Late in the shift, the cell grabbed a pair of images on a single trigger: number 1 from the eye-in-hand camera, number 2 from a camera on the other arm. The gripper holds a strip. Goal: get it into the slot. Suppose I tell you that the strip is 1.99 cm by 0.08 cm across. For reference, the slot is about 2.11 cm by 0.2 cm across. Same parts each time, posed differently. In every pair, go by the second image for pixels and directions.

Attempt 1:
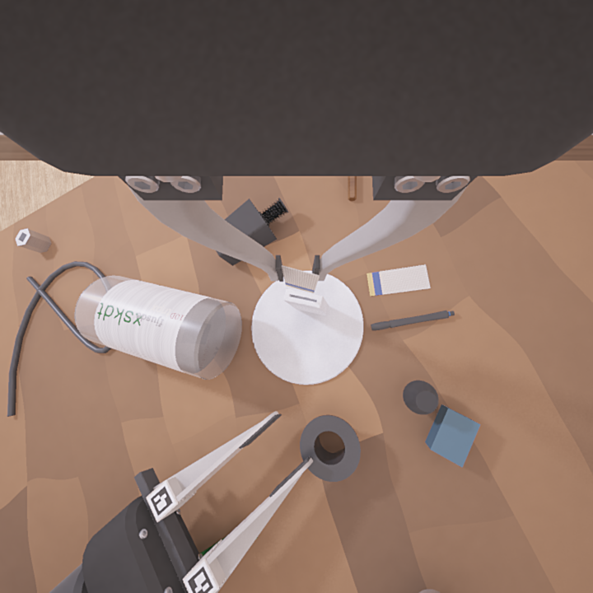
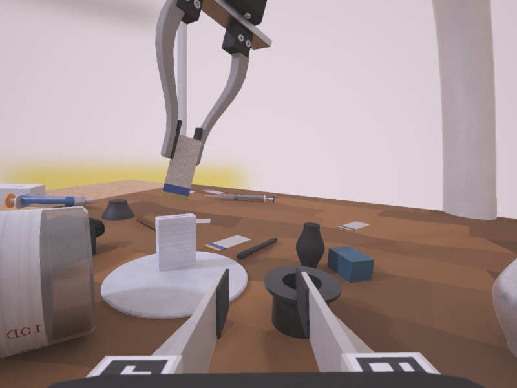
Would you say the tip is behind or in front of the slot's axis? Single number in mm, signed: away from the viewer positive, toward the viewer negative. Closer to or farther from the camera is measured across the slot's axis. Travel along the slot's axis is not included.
3.3

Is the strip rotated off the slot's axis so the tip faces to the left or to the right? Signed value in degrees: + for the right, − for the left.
-13.2

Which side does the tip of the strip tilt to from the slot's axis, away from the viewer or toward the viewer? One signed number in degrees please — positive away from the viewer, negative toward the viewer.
-4.3

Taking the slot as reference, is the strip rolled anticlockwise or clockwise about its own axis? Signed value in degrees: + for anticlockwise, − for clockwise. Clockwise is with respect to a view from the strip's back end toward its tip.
-1.2
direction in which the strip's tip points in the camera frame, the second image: [-0.24, 0.97, 0.03]

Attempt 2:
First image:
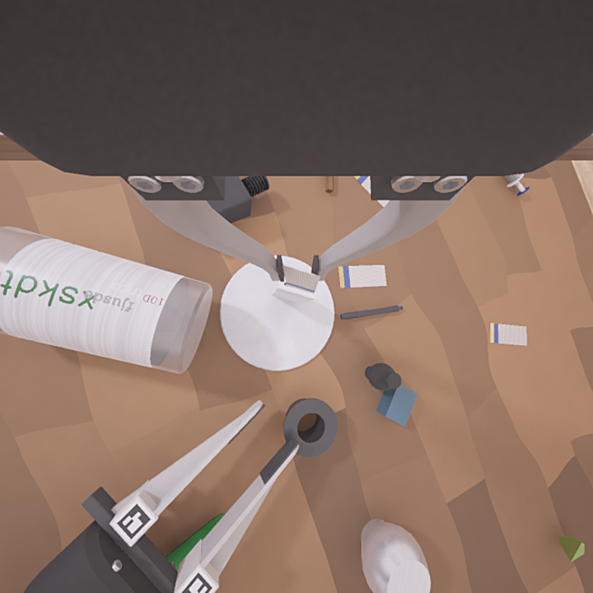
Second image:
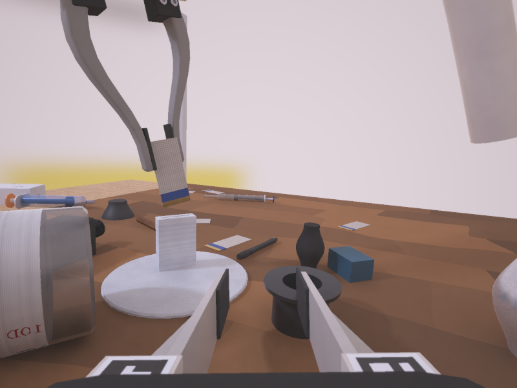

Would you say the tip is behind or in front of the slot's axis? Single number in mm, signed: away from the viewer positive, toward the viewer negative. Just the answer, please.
-2.4

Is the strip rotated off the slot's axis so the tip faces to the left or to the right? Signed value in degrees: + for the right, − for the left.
11.9

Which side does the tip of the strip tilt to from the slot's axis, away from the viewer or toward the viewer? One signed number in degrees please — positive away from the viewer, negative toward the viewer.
4.4

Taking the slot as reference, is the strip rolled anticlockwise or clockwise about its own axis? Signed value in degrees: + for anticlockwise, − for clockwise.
-3.1
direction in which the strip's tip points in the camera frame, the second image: [0.14, 0.95, 0.29]
